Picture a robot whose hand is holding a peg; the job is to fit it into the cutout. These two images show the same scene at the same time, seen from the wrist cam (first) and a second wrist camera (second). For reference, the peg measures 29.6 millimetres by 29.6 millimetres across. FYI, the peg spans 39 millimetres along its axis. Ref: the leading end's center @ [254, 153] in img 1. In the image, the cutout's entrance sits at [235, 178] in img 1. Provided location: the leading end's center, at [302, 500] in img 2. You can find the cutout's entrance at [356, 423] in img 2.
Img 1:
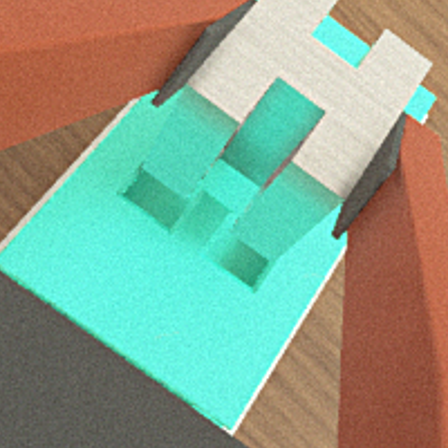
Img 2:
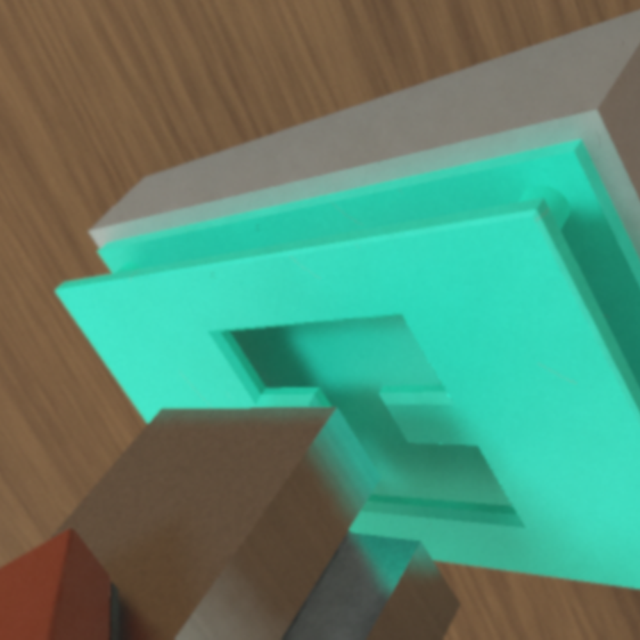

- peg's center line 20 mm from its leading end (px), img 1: [284, 115]
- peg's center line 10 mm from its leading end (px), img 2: [258, 565]
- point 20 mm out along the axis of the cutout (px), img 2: [275, 542]
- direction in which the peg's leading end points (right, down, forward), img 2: [0.56, -0.57, 0.60]
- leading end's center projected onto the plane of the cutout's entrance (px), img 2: [354, 424]
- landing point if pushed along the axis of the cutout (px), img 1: [236, 175]
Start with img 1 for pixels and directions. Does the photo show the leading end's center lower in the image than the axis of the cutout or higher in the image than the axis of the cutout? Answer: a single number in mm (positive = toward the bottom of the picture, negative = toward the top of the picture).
-0.6
